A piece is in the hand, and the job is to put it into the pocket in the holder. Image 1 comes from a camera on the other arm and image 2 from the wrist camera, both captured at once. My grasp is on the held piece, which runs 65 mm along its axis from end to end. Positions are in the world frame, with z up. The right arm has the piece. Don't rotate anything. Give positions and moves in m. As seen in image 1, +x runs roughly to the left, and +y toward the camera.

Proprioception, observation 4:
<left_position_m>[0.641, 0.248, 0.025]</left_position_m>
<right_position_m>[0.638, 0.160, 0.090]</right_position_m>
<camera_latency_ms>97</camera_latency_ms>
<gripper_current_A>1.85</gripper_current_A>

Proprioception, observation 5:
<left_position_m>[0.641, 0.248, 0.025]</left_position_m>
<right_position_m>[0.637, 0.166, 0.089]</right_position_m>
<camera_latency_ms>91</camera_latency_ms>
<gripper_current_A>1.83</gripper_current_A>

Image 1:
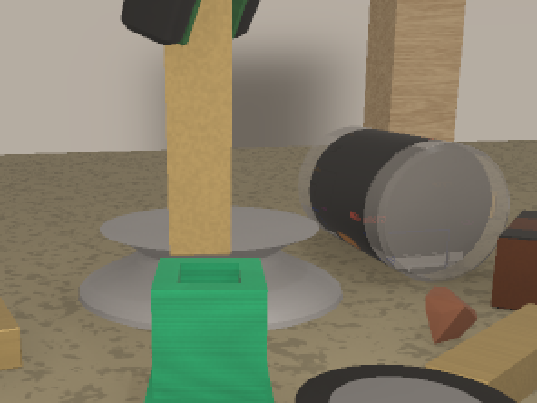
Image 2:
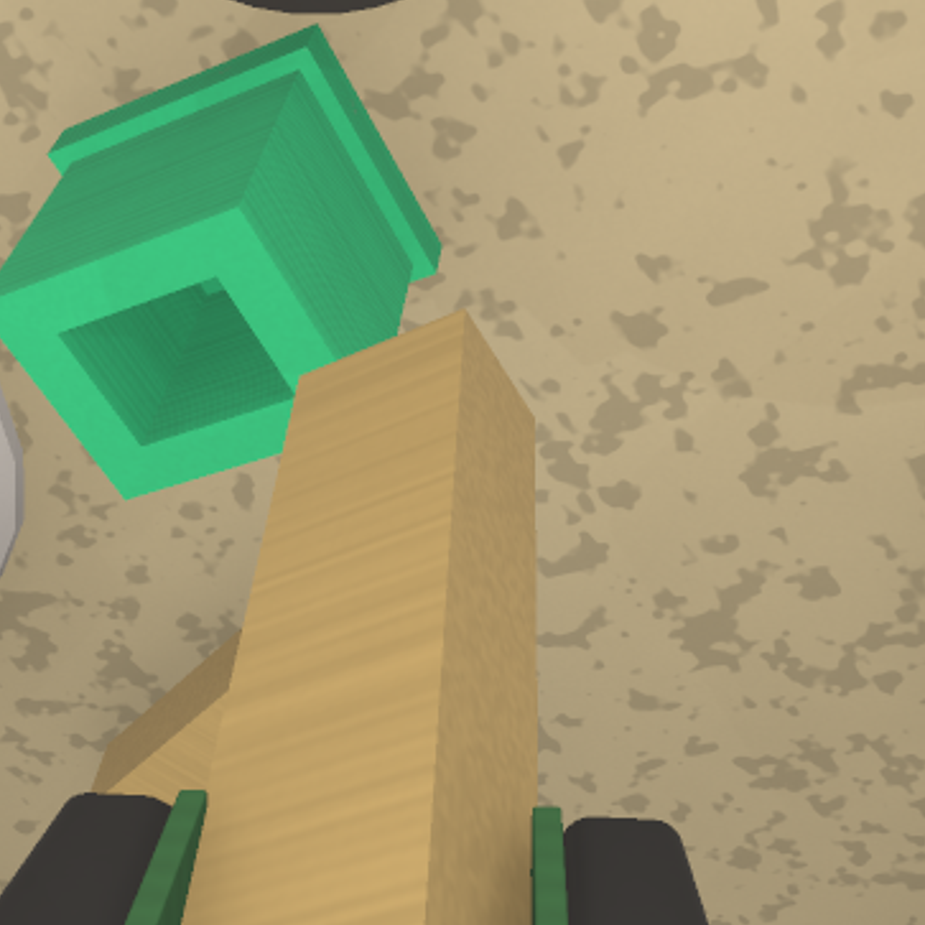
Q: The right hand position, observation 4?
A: [0.638, 0.160, 0.090]
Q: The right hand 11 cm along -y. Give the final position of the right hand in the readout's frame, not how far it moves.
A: [0.637, 0.056, 0.089]
